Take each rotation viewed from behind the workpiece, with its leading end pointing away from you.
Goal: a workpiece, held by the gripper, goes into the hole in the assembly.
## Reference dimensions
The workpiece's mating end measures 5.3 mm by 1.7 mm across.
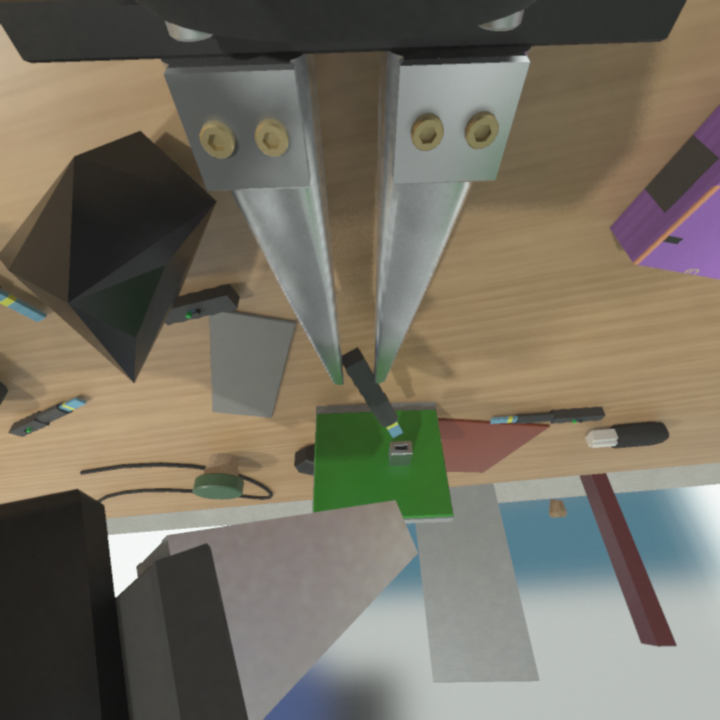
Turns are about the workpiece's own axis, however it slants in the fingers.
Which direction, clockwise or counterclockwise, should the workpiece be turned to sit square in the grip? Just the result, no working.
Clockwise
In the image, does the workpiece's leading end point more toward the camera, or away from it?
Away
